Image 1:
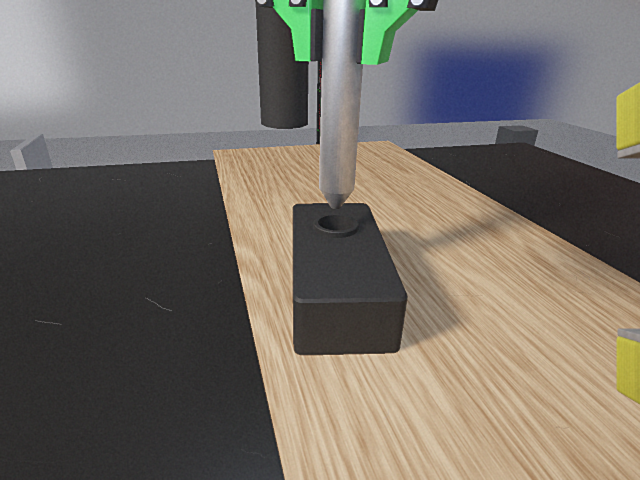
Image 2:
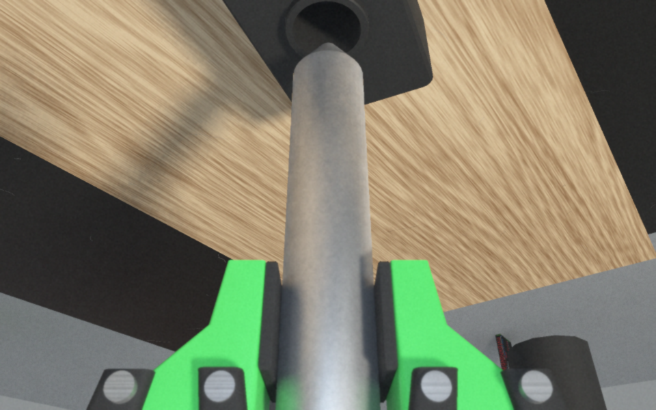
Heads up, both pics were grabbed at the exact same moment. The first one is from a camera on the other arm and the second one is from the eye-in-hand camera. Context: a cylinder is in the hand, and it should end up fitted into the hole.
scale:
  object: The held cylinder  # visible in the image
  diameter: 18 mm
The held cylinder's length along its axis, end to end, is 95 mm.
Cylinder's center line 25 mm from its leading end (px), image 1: (337, 160)
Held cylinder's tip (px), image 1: (335, 207)
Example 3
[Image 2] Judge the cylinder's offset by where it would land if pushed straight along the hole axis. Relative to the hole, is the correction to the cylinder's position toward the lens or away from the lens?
Away from the lens
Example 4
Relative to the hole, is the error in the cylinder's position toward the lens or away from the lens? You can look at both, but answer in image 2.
Toward the lens
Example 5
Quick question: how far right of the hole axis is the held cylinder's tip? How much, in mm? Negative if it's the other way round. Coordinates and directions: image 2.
0.3
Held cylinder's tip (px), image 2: (328, 50)
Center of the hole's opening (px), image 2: (326, 31)
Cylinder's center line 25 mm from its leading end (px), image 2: (328, 119)
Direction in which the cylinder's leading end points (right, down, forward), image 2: [0.00, -0.83, 0.56]
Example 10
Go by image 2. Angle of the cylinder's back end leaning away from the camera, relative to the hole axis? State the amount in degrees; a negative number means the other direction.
0
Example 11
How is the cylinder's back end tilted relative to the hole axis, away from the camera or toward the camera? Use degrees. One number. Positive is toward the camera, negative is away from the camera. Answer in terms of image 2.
0
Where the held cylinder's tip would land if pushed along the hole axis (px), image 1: (335, 223)
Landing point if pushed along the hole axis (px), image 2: (327, 28)
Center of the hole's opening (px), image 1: (336, 222)
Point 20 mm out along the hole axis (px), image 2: (327, 81)
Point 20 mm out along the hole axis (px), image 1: (337, 186)
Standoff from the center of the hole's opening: 9.0 mm
